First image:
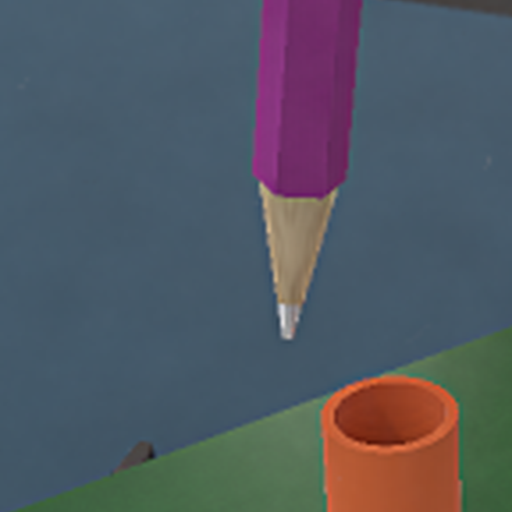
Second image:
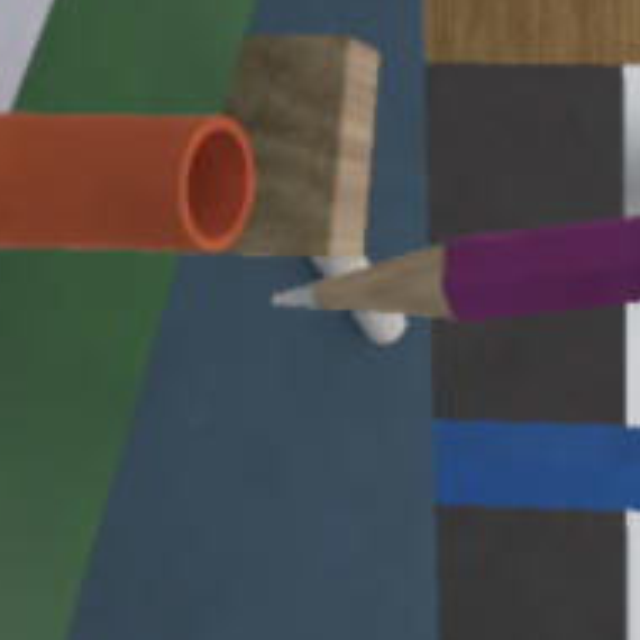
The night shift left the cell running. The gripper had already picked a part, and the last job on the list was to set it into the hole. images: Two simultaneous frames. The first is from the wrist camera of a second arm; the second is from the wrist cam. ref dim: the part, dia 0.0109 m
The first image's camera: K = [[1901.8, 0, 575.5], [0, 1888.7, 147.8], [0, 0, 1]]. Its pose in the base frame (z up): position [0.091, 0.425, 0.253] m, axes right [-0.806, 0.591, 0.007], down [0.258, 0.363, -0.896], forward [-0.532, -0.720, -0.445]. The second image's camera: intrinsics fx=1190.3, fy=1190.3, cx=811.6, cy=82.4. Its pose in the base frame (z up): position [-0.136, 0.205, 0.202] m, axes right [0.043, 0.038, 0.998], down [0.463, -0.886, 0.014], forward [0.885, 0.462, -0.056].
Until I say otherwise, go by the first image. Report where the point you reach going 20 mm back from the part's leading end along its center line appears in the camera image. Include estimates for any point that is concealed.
(298, 198)

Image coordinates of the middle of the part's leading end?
(287, 337)

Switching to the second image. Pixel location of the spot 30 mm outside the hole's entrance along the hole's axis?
(460, 188)

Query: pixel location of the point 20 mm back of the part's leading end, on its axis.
(433, 281)

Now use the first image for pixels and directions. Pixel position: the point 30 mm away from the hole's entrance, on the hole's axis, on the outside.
(380, 195)

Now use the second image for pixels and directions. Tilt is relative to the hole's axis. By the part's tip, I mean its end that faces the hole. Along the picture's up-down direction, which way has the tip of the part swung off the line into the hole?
Downward

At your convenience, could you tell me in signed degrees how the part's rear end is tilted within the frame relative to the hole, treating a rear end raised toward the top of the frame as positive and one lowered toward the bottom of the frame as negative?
+8°

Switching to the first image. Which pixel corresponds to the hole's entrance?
(389, 413)

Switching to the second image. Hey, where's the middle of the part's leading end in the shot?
(274, 300)

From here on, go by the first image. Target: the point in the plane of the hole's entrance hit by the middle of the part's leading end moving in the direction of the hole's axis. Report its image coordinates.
(291, 385)

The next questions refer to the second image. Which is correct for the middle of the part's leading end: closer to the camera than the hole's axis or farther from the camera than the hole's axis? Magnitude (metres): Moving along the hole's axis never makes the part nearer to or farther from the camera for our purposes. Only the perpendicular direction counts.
0.0022 m farther

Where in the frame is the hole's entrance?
(218, 183)

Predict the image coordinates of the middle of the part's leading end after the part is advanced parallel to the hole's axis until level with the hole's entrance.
(218, 298)

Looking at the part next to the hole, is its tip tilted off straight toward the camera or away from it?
Its tip is tilted off away from the camera.

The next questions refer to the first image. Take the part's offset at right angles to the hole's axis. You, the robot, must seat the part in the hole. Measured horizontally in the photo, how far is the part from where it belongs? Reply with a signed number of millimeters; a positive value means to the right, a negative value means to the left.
-11.7 mm

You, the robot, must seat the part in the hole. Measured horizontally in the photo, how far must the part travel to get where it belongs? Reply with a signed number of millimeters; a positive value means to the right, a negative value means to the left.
+11.7 mm

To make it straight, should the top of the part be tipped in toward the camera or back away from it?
It should be tipped 4 degrees back away from the camera.

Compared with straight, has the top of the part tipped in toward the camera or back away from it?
It has tipped 4 degrees in toward the camera.
